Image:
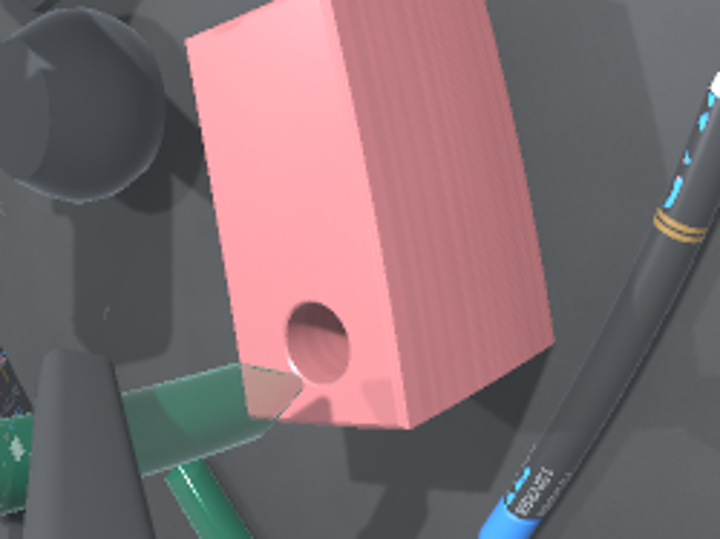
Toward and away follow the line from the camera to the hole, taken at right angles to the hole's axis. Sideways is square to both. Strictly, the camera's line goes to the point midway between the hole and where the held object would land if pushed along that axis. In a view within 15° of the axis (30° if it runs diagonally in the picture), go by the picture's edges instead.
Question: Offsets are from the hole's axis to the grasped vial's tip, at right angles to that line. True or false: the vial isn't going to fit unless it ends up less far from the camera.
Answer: False

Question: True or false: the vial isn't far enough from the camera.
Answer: True

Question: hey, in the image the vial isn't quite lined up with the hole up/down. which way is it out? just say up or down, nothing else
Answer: down

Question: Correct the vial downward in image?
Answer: No

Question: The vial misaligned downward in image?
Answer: Yes
